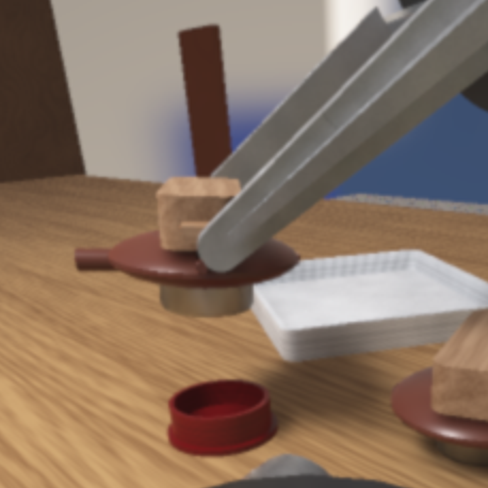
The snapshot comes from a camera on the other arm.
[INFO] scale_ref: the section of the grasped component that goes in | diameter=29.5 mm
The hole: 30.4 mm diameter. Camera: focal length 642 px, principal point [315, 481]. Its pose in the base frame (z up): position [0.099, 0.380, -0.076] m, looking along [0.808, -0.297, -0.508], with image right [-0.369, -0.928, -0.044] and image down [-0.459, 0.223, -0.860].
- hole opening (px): [219, 397]
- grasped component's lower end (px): [207, 305]
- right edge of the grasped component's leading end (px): [251, 305]
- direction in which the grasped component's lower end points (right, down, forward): [-0.04, 0.87, 0.49]
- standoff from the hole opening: 28.4 mm
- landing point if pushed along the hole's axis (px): [218, 388]
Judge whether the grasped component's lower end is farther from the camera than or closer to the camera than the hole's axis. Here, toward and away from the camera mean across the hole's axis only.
farther
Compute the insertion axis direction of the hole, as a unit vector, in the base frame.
[0.00, 0.00, -1.00]
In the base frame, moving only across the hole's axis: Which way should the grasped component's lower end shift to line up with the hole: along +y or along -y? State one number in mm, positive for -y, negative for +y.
-1.9
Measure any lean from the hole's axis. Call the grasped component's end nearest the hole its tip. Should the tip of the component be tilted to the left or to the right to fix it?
The tip should be tilted to the right.
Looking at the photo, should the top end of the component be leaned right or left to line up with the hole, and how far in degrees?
Left, 4.7°
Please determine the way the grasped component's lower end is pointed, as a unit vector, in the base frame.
[0.01, 0.08, -1.00]
